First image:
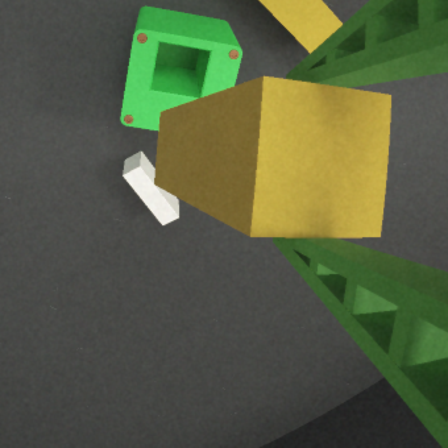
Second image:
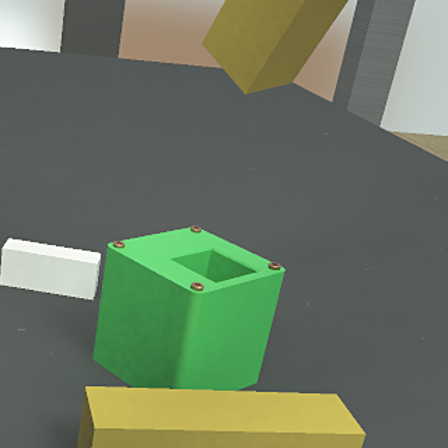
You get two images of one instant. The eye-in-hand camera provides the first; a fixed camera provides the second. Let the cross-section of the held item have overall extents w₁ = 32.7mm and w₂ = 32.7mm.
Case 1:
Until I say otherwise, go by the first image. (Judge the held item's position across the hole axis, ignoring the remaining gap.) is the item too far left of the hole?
no
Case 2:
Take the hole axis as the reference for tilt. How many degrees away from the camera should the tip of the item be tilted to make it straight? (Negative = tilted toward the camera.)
-27°
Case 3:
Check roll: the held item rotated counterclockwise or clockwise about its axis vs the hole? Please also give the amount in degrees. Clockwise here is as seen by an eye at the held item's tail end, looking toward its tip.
3° counterclockwise
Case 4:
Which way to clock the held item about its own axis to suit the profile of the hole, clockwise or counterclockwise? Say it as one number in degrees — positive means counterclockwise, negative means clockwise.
-3
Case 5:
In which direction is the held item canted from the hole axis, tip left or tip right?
left
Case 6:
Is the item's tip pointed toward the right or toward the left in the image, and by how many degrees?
Toward the left, 13°
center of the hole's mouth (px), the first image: (180, 71)
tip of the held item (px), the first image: (192, 151)
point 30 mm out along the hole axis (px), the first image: (181, 89)
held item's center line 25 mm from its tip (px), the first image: (207, 152)
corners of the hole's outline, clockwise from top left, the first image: (159, 42), (210, 51), (200, 98), (150, 90)
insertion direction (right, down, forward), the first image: [0.00, -0.45, 0.89]
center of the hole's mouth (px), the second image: (213, 264)
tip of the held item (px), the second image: (247, 63)
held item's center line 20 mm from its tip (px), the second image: (269, 27)
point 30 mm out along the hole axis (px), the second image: (224, 208)
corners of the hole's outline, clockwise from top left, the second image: (168, 257), (211, 247), (258, 270), (215, 281)
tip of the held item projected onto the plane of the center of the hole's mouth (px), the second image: (207, 263)
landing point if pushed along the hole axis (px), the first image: (184, 74)
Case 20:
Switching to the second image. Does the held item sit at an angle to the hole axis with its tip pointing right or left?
left
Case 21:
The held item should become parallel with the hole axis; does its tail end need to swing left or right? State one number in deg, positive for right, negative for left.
-19
